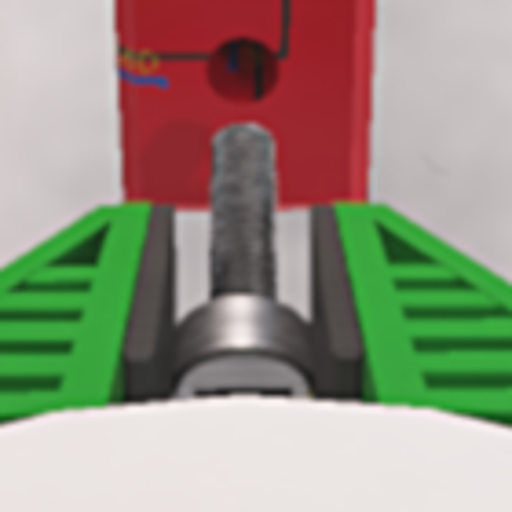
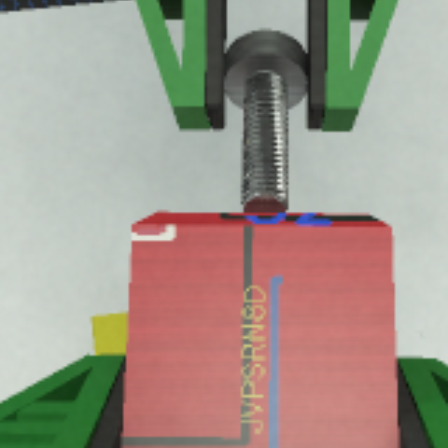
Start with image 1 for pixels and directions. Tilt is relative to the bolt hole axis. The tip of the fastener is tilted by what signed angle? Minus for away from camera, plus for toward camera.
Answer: +18°

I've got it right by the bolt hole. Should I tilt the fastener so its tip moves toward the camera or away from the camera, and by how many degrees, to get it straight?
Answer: Tip away from the camera, 18°

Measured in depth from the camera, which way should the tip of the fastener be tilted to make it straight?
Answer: Away from the camera

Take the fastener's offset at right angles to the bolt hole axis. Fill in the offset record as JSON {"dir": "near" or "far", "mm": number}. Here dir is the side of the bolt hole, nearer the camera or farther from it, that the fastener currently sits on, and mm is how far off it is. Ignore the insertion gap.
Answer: {"dir": "far", "mm": 3.1}
